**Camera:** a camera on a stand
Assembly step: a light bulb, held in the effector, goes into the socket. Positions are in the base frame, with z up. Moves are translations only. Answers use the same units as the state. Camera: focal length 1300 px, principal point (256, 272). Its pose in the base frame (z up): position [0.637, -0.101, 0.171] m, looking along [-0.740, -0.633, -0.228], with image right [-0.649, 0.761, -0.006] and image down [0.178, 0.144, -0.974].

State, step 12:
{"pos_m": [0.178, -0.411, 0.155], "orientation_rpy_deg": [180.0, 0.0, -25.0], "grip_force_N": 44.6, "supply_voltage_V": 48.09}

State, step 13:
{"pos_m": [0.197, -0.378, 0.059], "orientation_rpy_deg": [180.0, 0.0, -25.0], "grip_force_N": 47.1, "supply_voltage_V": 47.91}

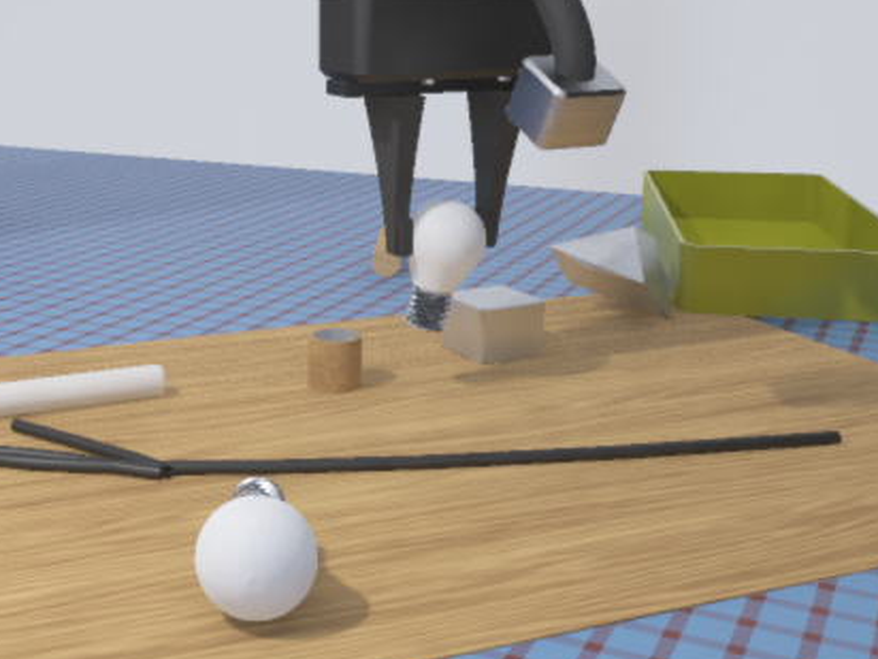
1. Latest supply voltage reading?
47.91 V
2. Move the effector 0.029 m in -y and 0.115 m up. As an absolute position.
[0.197, -0.407, 0.174]
